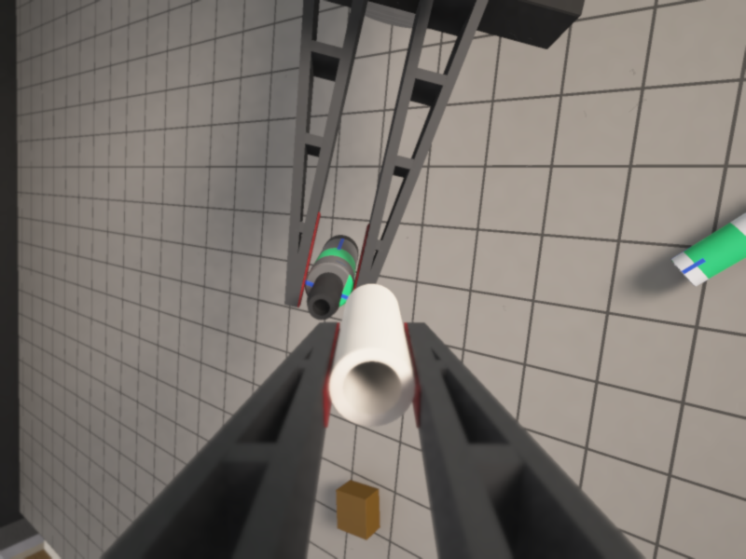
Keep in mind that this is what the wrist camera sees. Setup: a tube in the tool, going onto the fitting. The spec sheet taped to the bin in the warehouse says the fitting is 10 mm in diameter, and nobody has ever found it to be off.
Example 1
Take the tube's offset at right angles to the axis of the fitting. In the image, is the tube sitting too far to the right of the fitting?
Yes
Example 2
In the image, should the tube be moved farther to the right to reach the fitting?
No
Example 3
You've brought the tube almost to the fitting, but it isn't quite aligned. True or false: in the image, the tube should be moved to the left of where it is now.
True
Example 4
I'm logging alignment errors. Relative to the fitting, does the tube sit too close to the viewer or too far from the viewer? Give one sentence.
It sits too close to the viewer.
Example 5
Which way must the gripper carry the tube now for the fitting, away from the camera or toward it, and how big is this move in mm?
Away from the camera, 2.6 mm.
